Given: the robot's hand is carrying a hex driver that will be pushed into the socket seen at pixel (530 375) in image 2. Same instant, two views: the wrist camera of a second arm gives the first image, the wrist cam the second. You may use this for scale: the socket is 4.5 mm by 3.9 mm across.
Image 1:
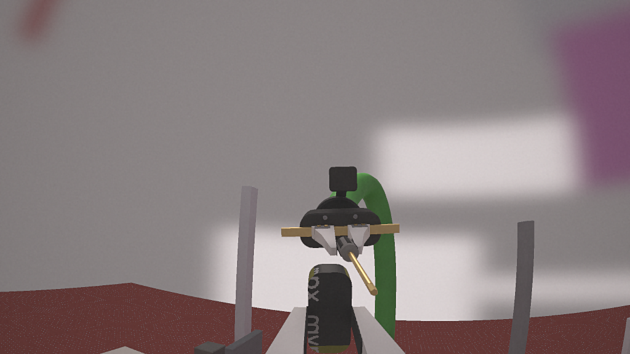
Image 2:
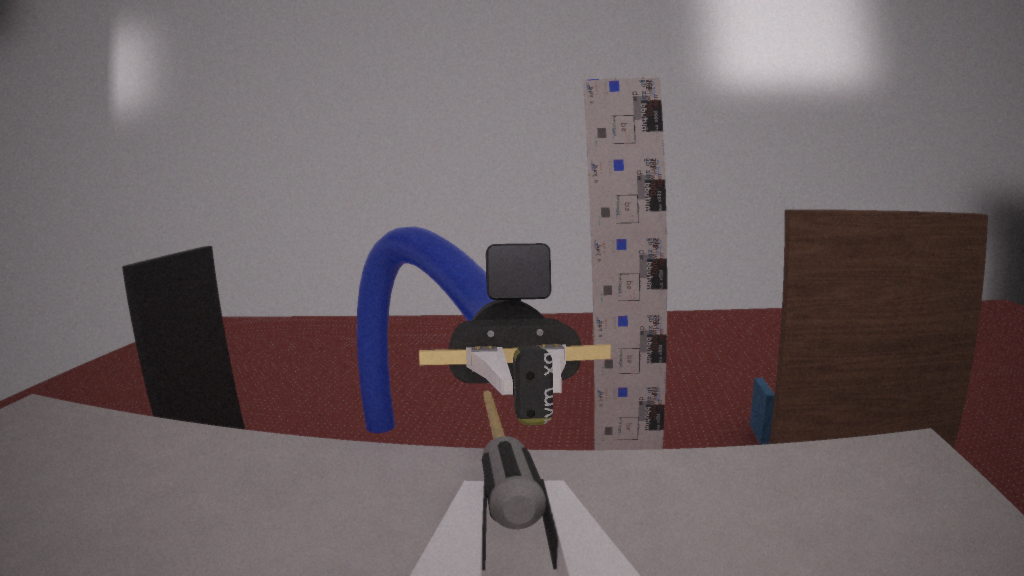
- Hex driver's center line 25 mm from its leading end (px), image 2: [490, 407]

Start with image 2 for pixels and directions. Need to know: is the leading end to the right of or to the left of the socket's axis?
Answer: Left

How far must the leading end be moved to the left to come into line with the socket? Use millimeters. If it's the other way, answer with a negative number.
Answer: -20.5
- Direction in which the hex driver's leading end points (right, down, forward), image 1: [0.03, 0.00, -1.00]
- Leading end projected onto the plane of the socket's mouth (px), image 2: [486, 389]
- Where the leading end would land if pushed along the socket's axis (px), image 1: [377, 299]

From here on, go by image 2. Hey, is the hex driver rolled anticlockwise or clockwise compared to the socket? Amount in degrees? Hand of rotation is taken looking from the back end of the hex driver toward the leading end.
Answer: Unclear from this view: probably between 13° clockwise and 16° anticlockwise. A closer look or another angle would help.
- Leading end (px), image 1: [374, 292]
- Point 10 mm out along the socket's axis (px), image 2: [532, 379]

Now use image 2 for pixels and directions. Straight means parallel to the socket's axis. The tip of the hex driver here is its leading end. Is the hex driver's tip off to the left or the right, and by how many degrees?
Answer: The left, 2°

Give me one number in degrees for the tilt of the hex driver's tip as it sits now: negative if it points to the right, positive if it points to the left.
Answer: +2°

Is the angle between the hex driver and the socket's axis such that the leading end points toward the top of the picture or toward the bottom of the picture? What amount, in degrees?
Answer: 0°
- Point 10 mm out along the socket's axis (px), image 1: [332, 281]
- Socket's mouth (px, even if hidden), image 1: [333, 288]
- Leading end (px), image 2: [487, 394]

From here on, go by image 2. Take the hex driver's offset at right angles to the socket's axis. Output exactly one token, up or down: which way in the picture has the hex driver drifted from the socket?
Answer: down

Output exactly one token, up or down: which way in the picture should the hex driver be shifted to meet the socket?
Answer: up
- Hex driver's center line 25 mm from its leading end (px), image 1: [365, 278]

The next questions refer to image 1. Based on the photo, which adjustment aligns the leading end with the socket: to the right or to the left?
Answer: Left

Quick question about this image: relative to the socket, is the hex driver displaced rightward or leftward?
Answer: It's displaced rightward.

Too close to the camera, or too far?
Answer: Too far.

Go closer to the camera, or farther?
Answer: Closer.
